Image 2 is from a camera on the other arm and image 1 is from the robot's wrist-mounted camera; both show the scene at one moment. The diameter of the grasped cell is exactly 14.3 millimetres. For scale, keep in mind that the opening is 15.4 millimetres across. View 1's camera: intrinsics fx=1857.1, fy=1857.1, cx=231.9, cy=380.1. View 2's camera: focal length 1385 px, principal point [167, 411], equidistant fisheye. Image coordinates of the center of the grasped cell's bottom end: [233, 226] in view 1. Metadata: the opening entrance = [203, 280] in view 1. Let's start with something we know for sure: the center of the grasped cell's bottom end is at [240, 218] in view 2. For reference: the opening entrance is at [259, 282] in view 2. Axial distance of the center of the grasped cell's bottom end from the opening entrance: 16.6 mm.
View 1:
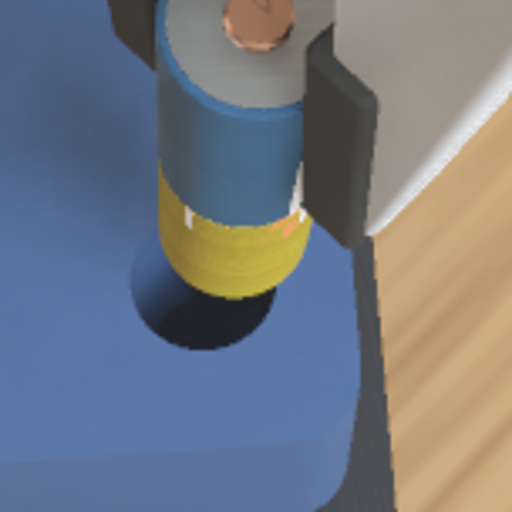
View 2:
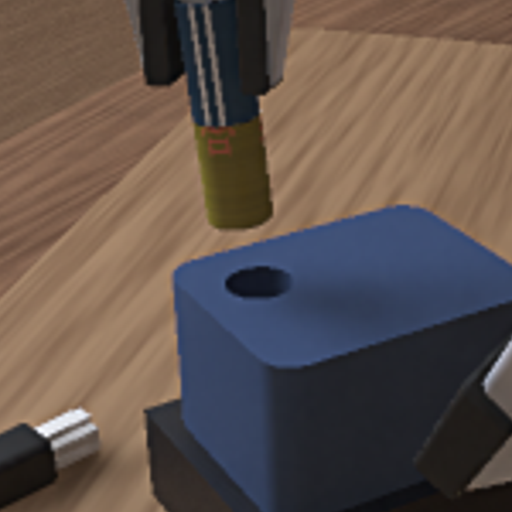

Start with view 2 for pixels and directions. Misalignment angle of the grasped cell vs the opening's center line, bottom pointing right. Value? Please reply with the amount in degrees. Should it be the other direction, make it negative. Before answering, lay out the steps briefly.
Bottom at [240, 218]
30 mm back along its center line: [222, 86]
If it were straight, that would be at [233, 86]
The difference has a component of 11.3 px left
At about 4.87 px/mm, that's 11.3 / 4.87 = 2.3 mm
Its tail end leans asin(2.3 / 30) = 4° that way, so its bottom points right
So: 4
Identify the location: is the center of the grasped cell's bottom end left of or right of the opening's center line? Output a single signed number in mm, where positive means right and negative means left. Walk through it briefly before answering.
Bottom at [240, 218], opening at [259, 282]
Gap along the axis ≈ 16.6 mm
Pushed straight in, it lands at [244, 286]
Its miss has a component of 14.9 px left
Scale that way ≈ 4.54 px/mm
Offset = 14.9 / 4.54 = 3.3 mm
So: -3.3
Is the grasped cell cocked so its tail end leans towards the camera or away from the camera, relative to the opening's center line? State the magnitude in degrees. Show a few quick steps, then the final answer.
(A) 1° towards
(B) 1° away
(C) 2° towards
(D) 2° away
Bottom at [240, 218]
30 mm back along its center line: [222, 86]
If it were straight, that would be at [233, 86]
The difference has a component of 1.5 px away from the camera
At about 1.63 px/mm, that's 1.5 / 1.63 = 0.9 mm
Its tail end leans asin(0.9 / 30) = 2° that way, so its bottom points towards the camera
So: D
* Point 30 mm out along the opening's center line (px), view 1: [189, 174]
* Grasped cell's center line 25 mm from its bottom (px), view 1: [244, 139]
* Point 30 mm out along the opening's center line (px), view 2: [253, 157]
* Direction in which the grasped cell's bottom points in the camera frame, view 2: [0.15, 0.85, 0.51]
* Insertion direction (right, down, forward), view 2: [0.07, 0.84, 0.54]
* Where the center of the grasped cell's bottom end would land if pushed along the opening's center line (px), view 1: [237, 280]
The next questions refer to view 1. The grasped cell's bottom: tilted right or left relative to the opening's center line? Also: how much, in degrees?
3° left
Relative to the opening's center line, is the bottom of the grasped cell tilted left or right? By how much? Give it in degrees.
3° left
